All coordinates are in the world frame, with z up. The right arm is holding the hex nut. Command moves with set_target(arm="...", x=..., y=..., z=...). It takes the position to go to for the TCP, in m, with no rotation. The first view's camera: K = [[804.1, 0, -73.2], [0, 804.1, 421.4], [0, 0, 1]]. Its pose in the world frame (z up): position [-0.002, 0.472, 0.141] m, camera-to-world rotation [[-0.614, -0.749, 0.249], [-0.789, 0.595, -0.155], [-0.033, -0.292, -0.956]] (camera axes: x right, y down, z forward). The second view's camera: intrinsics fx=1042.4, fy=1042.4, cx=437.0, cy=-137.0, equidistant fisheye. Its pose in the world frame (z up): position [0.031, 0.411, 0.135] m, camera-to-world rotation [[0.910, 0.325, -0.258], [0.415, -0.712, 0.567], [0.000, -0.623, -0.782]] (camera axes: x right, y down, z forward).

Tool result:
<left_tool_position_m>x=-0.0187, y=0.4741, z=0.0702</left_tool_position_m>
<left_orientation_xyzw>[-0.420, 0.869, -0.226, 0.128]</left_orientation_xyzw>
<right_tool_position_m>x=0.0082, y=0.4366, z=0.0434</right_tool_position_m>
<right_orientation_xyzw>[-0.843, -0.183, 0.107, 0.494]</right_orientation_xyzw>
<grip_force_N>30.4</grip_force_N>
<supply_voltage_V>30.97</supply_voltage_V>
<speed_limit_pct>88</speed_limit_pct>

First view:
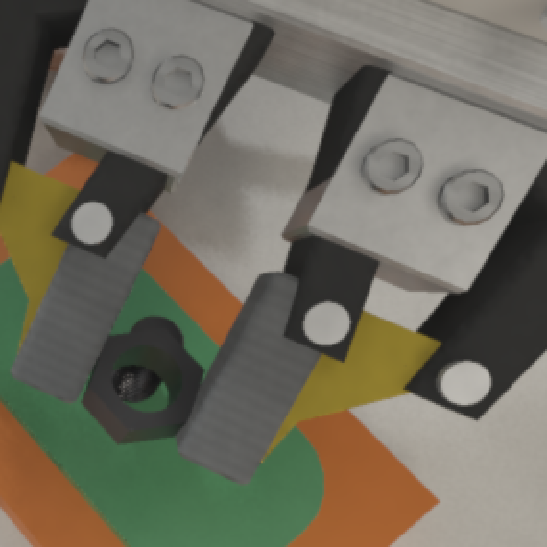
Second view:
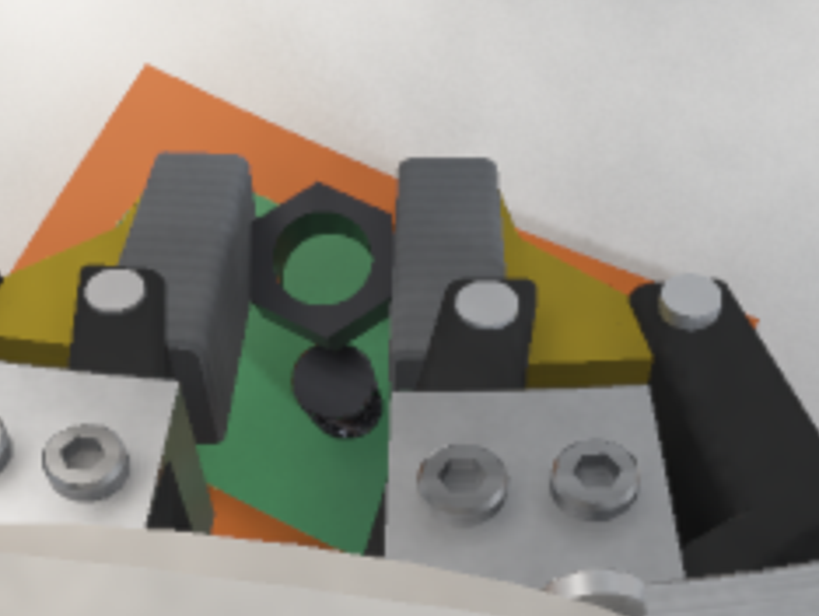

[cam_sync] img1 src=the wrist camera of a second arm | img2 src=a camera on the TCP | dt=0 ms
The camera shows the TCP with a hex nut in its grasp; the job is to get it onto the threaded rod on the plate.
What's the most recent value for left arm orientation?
[-0.420, 0.869, -0.226, 0.128]
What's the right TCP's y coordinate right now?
0.4366
